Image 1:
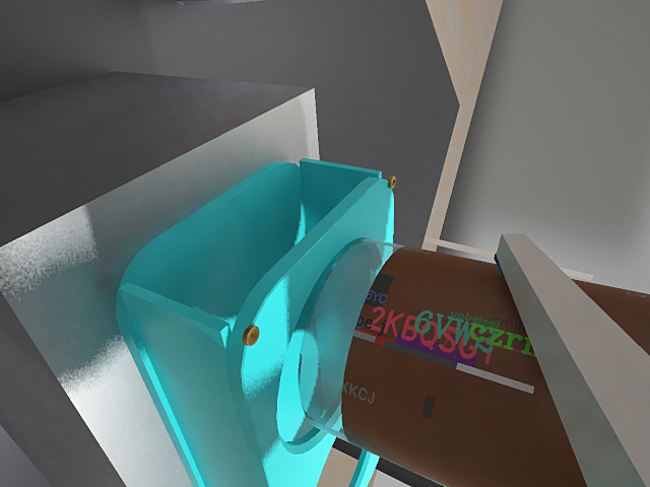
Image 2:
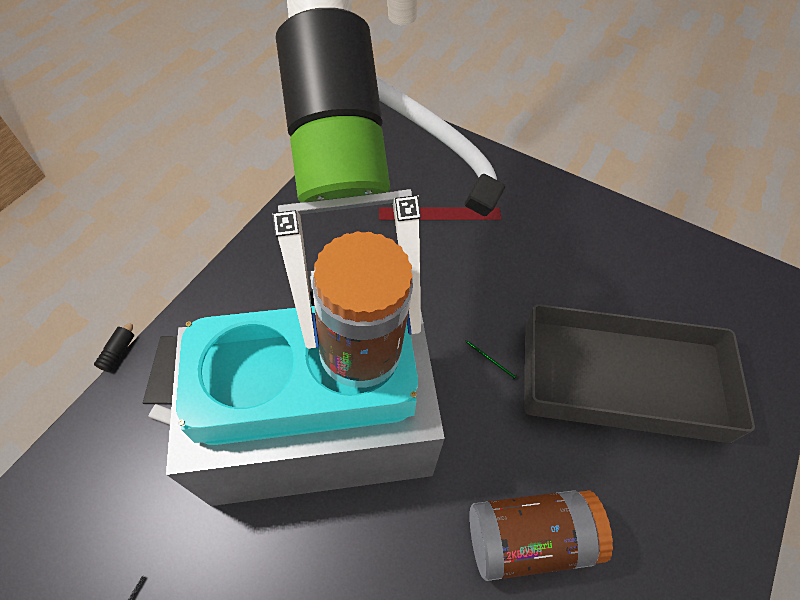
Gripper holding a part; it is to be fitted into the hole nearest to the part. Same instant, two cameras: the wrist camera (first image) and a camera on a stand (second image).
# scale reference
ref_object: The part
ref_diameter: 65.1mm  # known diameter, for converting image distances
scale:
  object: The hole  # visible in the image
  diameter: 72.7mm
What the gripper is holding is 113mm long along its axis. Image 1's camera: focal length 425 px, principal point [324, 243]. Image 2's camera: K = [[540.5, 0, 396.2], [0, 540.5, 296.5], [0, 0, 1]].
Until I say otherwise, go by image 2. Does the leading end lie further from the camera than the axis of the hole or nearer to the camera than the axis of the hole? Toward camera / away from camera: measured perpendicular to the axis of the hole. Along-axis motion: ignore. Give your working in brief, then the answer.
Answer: Image 2: leading end at [360, 350], hole at [352, 350]
Image 1: leading end at [347, 330], hole at [340, 343]
Let g be the gap along the axis, d the offset away from image 2's camera, and s the offset to the right in image 2
s ≈ 5.9 mm
In image 2 it looks -0.7 mm out along the axis: 0.44 g + 0.9 d - 0.01 s = -0.7
In image 1 it looks 0.7 mm out along the axis: 0.94 g - 0.21 d - 0.27 s = 0.7
Solving: g = 2.1 mm, d = -1.7 mm
Answer: nearer
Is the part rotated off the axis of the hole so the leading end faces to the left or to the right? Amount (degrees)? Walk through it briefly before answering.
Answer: Leading end at [360, 350]
50 mm back along its center line: [361, 320]
If it were straight, that would be at [357, 320]
The difference has a component of 3.9 px to the right
At about 1.38 px/mm, that's 3.9 / 1.38 = 2.8 mm
Its rear end leans asin(2.8 / 50) = 3° that way, so its leading end points to the left
Answer: 3° left
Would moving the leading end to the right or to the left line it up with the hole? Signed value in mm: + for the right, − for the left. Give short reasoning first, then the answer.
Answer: Leading end at [360, 350], hole at [352, 350]
Gap along the axis ≈ 2.1 mm
Pushed straight in, it lands at [360, 352]
Its miss has a component of 7.3 px to the right
Scale that way ≈ 1.24 px/mm
Offset = 7.3 / 1.24 = 5.9 mm
Answer: -5.9
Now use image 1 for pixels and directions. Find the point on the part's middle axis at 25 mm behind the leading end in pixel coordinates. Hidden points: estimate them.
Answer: [417, 352]
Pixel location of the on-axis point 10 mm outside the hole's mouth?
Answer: [366, 353]
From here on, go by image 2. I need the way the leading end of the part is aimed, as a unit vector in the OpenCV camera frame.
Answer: [-0.08, 0.53, 0.84]
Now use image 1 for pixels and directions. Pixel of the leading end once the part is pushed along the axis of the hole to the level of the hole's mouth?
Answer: [341, 328]
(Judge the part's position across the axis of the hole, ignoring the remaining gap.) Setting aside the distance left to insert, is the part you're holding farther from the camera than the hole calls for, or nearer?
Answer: Nearer
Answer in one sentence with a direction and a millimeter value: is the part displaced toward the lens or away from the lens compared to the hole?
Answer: It is displaced 3.4 mm toward the lens.
